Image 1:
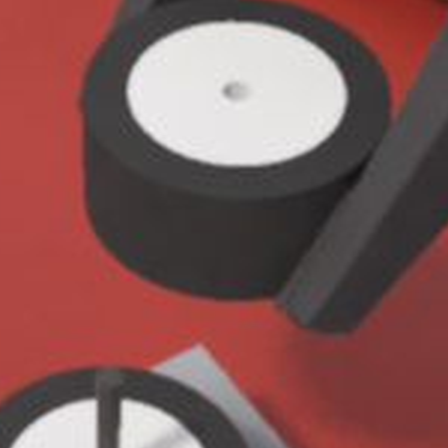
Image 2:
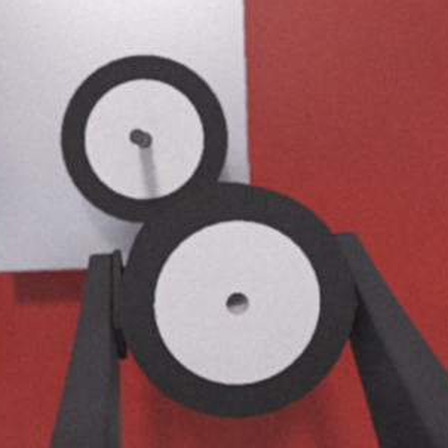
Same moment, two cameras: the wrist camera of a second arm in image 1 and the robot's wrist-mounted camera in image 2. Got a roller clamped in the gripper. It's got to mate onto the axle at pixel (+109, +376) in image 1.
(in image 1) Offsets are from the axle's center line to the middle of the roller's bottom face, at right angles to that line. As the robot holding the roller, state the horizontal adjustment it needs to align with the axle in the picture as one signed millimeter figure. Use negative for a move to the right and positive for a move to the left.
+13 mm
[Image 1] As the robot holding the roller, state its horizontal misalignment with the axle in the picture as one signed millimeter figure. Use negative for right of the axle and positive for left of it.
-13 mm
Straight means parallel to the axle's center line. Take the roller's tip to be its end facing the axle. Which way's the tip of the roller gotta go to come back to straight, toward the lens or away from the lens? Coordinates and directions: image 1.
Away
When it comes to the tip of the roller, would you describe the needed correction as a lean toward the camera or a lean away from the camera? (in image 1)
Away
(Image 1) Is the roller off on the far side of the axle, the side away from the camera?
Yes
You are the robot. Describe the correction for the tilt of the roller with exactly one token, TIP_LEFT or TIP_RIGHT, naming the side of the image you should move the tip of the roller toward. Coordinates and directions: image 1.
TIP_LEFT
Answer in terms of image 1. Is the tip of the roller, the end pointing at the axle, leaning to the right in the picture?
Yes
